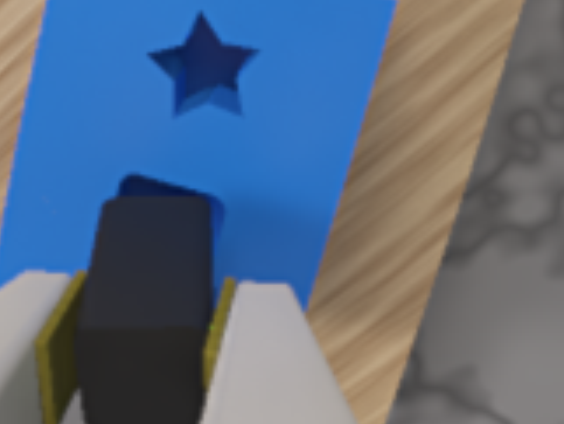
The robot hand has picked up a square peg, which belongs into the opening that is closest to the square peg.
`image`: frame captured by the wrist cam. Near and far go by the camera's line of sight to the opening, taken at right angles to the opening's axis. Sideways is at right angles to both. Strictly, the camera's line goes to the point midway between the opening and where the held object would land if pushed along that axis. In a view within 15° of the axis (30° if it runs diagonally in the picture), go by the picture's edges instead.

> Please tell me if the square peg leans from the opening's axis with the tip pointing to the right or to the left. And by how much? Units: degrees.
Left, 9°
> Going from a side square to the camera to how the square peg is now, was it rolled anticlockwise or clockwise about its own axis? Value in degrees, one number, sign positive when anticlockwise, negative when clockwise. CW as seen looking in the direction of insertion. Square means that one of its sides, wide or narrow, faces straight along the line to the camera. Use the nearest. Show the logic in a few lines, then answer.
Across its tip, its midline runs from (102, 246) to (213, 245)
Square to the camera, that would run from (102, 239) to (213, 251)
So it's rolled about 7° anticlockwise
So: +7
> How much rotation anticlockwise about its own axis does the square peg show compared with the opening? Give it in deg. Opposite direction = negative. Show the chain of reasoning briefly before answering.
Across its tip, its midline runs from (102, 246) to (213, 245)
Matched to the opening, that would run from (103, 233) to (211, 257)
So it's rolled about 15° anticlockwise
So: +15
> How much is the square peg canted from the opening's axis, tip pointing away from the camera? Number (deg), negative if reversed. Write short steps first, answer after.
Tip at (157, 245)
30 mm back along its center line: (146, 382)
If it were straight, that would be at (109, 351)
The difference has a component of 14.7 px further from the camera
At about 7.93 px/mm, that's 14.7 / 7.93 = 1.9 mm
Its tail end leans asin(1.9 / 30) = 4° that way, so its tip points nearer to the camera
So: -4
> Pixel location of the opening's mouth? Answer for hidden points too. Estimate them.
(163, 234)
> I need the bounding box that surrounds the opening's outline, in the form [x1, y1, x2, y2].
[100, 169, 229, 296]
